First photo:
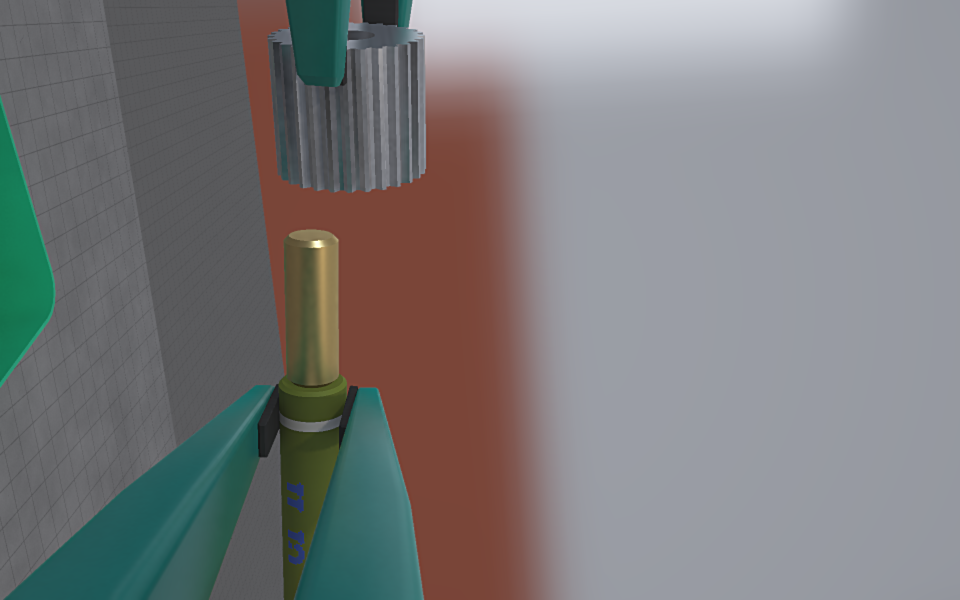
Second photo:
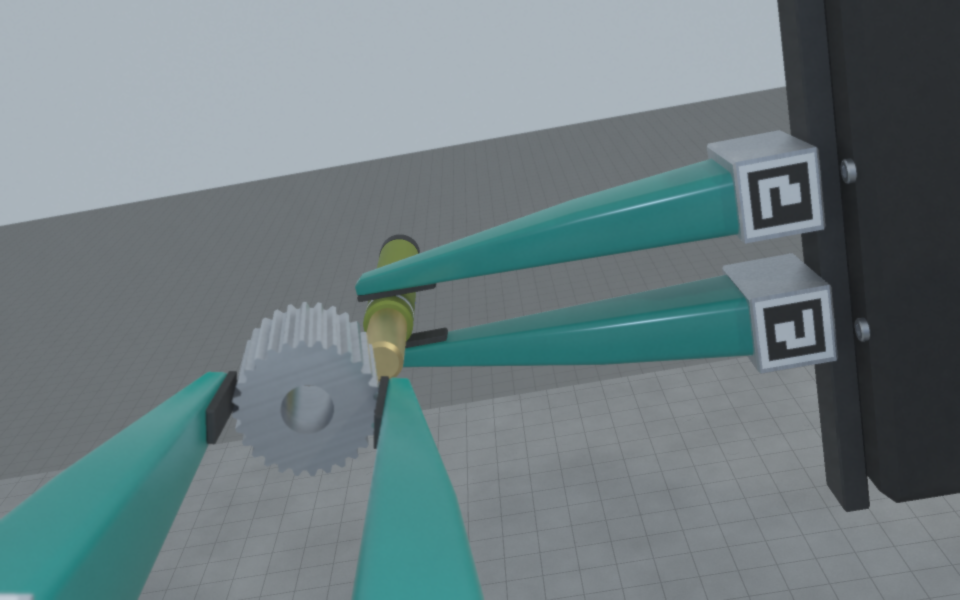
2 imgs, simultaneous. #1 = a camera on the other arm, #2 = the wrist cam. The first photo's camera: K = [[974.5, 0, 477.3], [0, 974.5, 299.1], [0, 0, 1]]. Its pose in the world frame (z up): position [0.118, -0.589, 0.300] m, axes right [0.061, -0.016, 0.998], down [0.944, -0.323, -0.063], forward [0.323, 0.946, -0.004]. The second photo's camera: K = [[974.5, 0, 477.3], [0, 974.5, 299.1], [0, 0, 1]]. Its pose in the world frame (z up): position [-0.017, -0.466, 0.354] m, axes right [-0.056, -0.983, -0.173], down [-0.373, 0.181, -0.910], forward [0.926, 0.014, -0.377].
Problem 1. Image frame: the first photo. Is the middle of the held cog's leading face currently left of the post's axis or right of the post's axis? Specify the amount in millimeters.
6.6 mm right
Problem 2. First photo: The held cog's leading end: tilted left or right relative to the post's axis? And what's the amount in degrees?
3 deg right
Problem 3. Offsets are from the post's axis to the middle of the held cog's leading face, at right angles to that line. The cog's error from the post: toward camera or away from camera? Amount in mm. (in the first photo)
Away from camera, 11.4 mm.
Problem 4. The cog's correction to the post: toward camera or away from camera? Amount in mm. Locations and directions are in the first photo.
Toward camera, 11.4 mm.
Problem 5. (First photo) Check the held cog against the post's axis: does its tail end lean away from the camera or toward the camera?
toward
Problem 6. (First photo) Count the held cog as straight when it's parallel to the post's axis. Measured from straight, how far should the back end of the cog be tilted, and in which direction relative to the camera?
6°, away from the camera
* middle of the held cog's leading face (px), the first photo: [352, 168]
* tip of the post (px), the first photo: [311, 235]
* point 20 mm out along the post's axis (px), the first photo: [309, 105]
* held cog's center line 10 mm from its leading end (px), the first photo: [349, 108]
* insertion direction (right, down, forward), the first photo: [-0.04, 0.95, 0.32]
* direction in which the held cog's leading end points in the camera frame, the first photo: [-0.01, 0.91, 0.42]
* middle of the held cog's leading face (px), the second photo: [309, 364]
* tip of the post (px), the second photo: [381, 363]
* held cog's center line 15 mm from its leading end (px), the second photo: [308, 394]
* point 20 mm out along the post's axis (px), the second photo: [375, 401]
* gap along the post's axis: 8.2 mm
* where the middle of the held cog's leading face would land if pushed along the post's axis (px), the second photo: [314, 350]
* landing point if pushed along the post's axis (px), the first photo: [352, 217]
